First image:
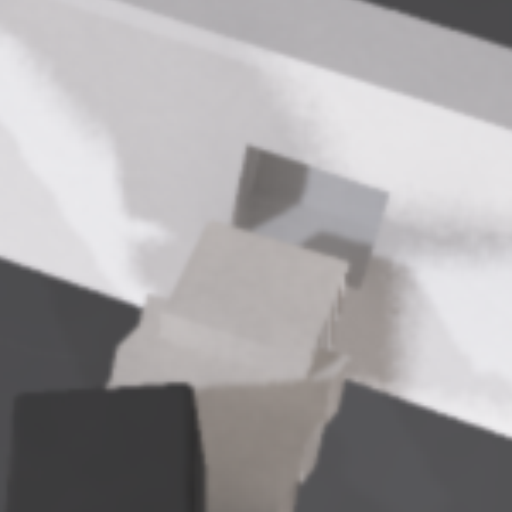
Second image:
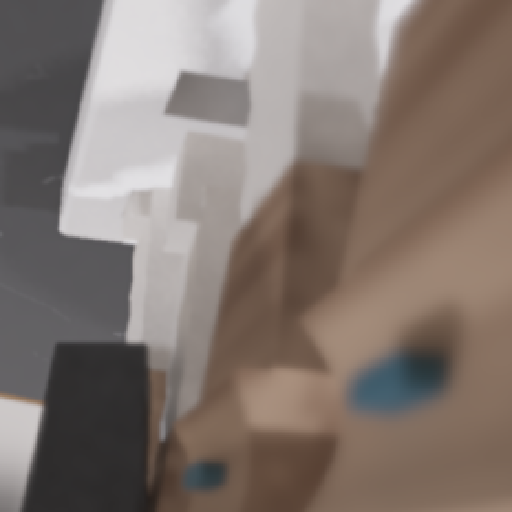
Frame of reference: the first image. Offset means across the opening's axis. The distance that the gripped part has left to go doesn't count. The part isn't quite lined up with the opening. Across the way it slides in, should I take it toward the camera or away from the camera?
toward

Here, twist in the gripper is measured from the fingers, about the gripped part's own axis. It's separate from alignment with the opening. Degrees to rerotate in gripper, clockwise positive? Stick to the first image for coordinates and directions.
-8°

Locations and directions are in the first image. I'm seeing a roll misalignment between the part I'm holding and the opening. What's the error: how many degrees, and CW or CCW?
3° CCW

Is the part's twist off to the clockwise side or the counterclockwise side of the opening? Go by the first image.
counterclockwise

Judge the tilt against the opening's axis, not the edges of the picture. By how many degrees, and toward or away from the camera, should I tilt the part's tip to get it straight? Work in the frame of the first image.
2 degrees, toward the camera.

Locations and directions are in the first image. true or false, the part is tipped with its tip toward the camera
false

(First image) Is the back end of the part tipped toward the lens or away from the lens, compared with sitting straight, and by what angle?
Toward the lens, 2°
